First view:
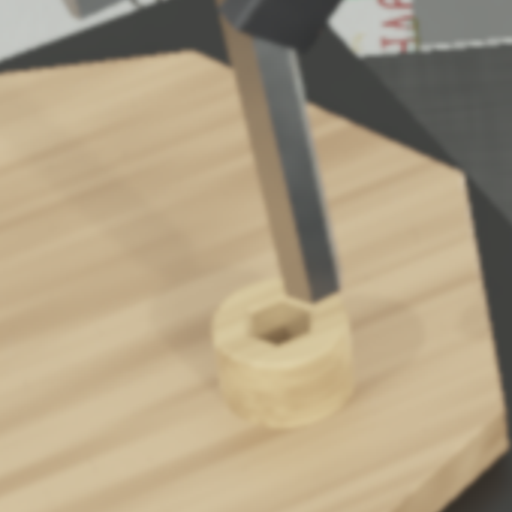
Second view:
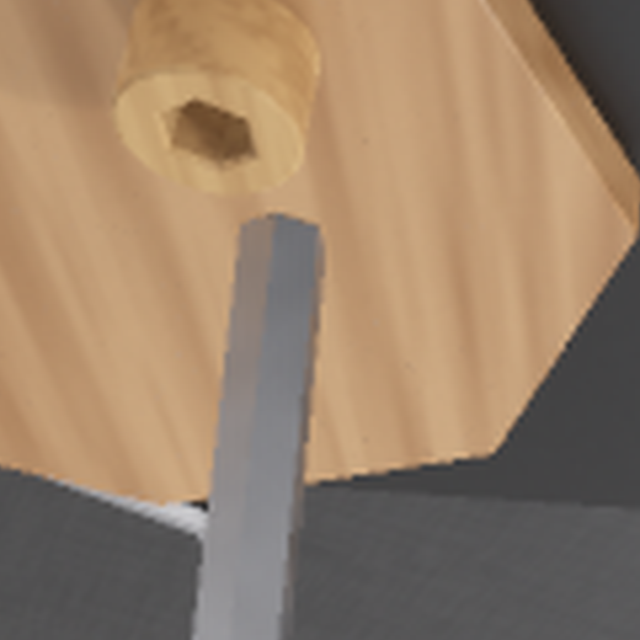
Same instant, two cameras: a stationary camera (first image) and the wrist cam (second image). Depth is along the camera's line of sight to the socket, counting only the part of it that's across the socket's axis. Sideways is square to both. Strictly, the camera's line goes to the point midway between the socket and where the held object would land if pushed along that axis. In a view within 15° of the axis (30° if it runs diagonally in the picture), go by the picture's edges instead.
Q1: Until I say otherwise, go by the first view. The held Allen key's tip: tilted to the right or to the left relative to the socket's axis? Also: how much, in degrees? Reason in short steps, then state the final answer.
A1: Tip at (314, 285)
30 mm back along its center line: (270, 90)
If it were straight, that would be at (286, 73)
The difference has a component of 18.2 px to the left
At about 9.37 px/mm, that's 18.2 / 9.37 = 1.9 mm
Its back end leans asin(1.9 / 30) = 4° that way, so its tip points to the right
=> right, 4°
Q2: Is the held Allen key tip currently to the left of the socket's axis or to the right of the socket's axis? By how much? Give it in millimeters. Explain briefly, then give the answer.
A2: Tip at (314, 285), socket at (279, 320)
Gap along the axis ≈ 10.4 mm
Pushed straight in, it lands at (323, 355)
Its miss has a component of 39.1 px to the right
Scale that way ≈ 8.76 px/mm
Offset = 39.1 / 8.76 = 4.5 mm
=> right, 4.5 mm
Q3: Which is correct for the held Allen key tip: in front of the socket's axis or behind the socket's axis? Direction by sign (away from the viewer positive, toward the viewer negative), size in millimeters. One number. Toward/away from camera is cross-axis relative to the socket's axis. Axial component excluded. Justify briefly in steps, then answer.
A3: The first view: tip at (314, 285), socket at (279, 320)
The second view: tip at (284, 233), socket at (207, 136)
Let g be the gap along the axis, d the offset away from the first view's camera, and s the offset to the right in the first view
s ≈ 4.5 mm
In the first view it looks 3.3 mm out along the axis: 0.76 g + 0.65 d = 3.3
In the second view it looks 7.3 mm across the axis (right is positive): -1.0 d + 0.06 s = 7.3
Solving: g = 10.4 mm, d = -7.0 mm
=> -7.0
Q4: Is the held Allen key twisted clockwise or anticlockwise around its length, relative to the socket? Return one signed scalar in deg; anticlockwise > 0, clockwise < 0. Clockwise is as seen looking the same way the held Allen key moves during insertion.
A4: 0
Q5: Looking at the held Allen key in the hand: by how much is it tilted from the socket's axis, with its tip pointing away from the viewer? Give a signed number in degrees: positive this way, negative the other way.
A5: 5
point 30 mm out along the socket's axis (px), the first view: (250, 114)
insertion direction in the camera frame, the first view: [0.03, 0.72, 0.69]
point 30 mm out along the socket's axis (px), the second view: (140, 441)
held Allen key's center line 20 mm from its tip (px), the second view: (260, 456)
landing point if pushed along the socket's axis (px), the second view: (303, 131)
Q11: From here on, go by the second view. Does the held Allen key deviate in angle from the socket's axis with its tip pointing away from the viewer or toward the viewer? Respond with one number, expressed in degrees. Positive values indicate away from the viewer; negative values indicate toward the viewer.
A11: -4
